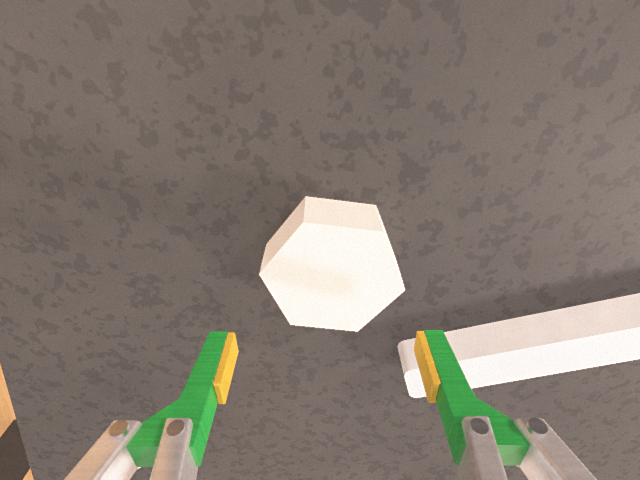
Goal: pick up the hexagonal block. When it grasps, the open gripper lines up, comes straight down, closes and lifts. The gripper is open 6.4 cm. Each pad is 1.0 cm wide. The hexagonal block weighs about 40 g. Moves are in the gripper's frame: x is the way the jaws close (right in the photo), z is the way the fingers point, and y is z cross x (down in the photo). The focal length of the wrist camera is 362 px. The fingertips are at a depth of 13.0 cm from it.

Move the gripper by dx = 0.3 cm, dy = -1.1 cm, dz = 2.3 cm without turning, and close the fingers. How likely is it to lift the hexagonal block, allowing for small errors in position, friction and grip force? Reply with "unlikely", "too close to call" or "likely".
likely
